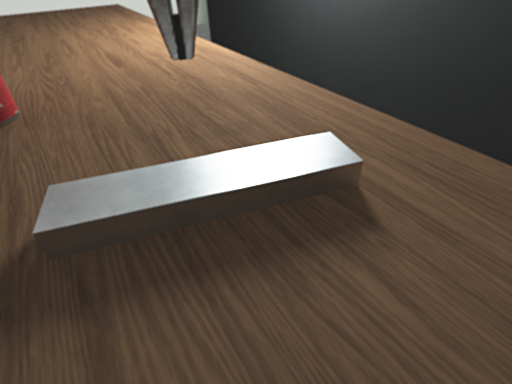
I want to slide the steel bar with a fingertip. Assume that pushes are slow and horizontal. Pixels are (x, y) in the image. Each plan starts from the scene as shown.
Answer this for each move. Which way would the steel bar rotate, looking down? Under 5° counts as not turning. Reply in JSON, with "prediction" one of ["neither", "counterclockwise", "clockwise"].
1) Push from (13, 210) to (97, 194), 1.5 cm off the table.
{"prediction": "neither"}
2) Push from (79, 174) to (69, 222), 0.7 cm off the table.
{"prediction": "counterclockwise"}
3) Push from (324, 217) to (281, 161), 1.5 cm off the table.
{"prediction": "counterclockwise"}
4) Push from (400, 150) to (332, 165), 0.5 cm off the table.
{"prediction": "neither"}
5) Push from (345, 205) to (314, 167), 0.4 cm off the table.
{"prediction": "counterclockwise"}
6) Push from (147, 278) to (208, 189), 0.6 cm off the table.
{"prediction": "clockwise"}
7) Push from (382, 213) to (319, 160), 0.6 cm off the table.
{"prediction": "counterclockwise"}
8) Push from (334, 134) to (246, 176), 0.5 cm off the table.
{"prediction": "clockwise"}
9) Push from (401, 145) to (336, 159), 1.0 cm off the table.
{"prediction": "neither"}
